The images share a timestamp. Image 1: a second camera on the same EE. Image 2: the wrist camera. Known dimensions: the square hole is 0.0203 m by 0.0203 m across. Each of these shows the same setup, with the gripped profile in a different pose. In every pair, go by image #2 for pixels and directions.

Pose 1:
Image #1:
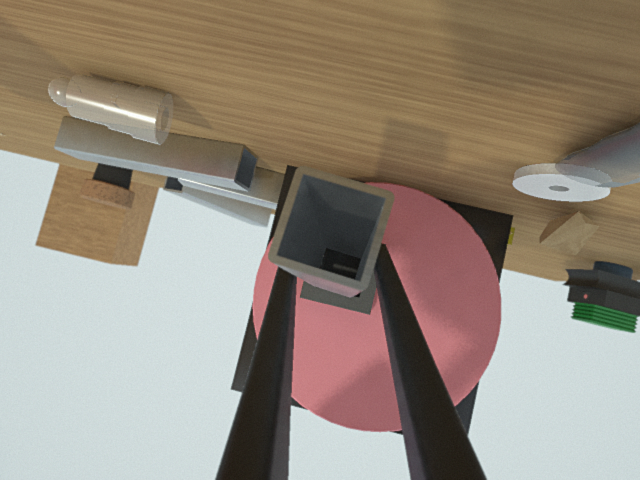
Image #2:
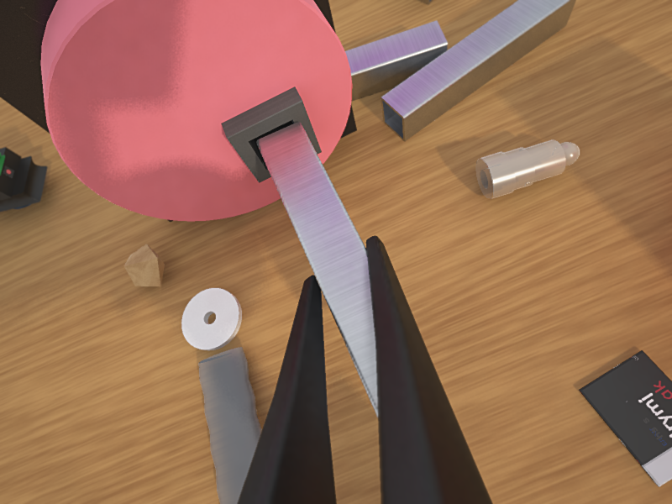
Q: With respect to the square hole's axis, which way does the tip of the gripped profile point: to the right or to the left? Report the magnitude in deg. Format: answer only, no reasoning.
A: Left, 1°

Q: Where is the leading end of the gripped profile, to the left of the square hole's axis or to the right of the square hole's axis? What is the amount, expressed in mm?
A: Right, 2 mm

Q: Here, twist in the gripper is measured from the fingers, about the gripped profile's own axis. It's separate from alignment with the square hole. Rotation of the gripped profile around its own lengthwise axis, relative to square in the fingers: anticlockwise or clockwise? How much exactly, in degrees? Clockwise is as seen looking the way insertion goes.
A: Clockwise, 22°

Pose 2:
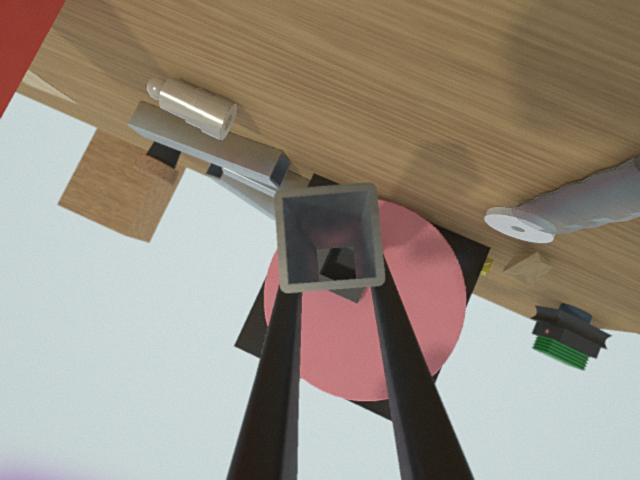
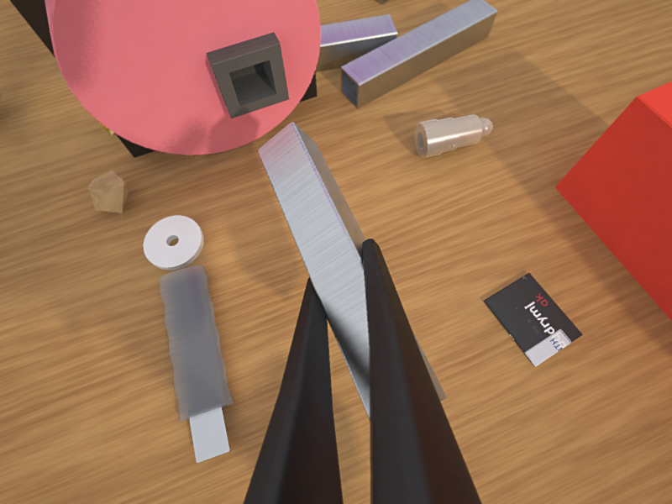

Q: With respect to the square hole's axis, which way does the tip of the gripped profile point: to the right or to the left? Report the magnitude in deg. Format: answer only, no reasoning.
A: Right, 1°

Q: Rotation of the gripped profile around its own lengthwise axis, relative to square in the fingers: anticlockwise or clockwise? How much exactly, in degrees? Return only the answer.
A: 0°
